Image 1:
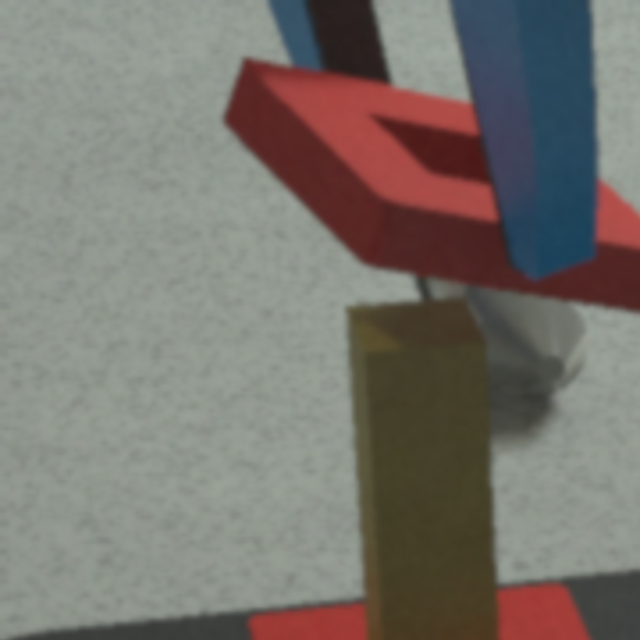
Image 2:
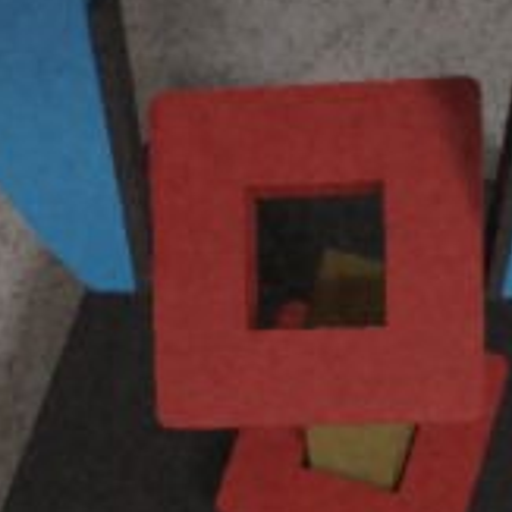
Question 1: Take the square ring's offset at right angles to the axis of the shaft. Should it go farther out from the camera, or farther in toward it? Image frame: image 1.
Farther out from the camera, 2 mm.

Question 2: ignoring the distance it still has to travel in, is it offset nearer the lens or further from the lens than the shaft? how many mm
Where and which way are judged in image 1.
nearer the lens, 2 mm

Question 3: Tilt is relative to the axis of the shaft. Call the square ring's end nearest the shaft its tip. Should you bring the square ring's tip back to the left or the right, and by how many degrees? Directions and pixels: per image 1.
The right, 21°

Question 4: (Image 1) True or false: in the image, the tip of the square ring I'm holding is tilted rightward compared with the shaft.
False

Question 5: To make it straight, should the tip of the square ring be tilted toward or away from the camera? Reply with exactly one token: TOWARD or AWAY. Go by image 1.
AWAY

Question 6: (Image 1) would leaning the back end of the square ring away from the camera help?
no

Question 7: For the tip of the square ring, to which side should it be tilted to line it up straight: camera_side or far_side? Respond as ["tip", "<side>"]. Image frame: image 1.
["tip", "far_side"]

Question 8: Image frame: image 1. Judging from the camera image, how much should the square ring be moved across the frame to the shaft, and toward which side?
2 mm toward the left

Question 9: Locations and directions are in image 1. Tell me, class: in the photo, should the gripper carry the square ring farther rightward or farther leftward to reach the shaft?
It should carry it farther leftward.

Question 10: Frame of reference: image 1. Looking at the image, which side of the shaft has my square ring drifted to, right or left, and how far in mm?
Right, 2 mm
